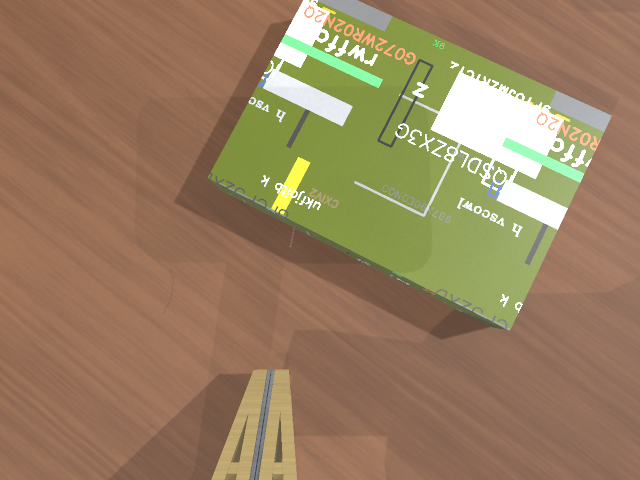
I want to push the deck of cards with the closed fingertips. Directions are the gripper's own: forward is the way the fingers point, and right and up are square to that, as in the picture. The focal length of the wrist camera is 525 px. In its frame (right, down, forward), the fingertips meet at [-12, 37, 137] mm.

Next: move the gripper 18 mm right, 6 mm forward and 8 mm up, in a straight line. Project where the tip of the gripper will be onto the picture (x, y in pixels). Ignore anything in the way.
[339, 342]

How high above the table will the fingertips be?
12 mm

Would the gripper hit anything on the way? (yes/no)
no
